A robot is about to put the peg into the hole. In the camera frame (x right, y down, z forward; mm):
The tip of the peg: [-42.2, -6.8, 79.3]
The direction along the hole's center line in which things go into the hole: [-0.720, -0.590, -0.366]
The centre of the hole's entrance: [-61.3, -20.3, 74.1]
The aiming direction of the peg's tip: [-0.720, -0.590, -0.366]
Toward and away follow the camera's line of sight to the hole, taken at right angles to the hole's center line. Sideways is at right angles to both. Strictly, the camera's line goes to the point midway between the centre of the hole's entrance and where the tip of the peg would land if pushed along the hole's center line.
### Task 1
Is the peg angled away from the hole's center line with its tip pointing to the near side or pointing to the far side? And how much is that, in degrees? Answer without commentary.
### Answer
0°
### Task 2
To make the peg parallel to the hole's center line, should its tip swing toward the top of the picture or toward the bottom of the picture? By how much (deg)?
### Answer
0°
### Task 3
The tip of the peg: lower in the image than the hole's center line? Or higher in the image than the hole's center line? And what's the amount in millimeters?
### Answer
higher, 1 mm
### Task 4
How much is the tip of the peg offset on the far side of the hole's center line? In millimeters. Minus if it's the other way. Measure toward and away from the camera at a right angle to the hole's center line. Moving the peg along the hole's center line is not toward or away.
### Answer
-4
